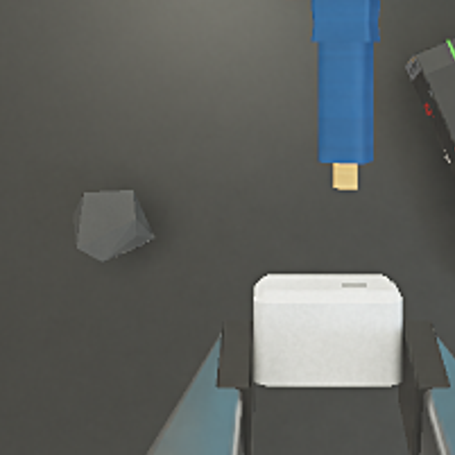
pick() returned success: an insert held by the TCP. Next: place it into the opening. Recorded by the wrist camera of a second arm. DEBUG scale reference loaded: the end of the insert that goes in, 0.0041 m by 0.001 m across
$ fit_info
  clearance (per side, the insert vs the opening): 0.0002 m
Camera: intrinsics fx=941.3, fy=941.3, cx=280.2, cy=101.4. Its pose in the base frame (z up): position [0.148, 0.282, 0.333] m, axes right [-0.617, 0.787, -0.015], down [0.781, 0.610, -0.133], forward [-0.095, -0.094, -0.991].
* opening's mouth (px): (354, 285)
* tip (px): (345, 188)
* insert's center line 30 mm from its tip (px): (345, 18)
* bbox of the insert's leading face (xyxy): [334, 187, 357, 189]
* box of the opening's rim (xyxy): [341, 284, 367, 286]
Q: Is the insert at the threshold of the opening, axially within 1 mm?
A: no
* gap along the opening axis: 17 mm
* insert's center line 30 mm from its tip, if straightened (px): (346, 18)
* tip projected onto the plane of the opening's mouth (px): (345, 285)
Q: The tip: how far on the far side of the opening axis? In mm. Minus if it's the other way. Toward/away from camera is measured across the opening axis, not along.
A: 0
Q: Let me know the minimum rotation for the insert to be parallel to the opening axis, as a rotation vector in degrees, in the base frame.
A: [1, -1, 0]
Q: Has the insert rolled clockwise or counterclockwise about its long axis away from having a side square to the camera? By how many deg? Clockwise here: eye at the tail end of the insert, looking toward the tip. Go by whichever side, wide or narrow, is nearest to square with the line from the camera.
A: Unclear from this view: probably between 41 degrees clockwise and 5 degrees counterclockwise. A closer look or another angle would help.
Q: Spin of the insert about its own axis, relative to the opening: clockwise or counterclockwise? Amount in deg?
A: Can't tell exactly from this view: probably between 42 degrees clockwise and 4 degrees counterclockwise. A closer look or another angle would help.
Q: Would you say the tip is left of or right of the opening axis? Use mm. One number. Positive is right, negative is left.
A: -2
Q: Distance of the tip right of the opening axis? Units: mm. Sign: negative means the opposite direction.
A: -2
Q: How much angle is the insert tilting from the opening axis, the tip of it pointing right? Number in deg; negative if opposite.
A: 0
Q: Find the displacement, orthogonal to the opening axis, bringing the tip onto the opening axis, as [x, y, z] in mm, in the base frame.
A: [-1.0, 1.2, -0.3]
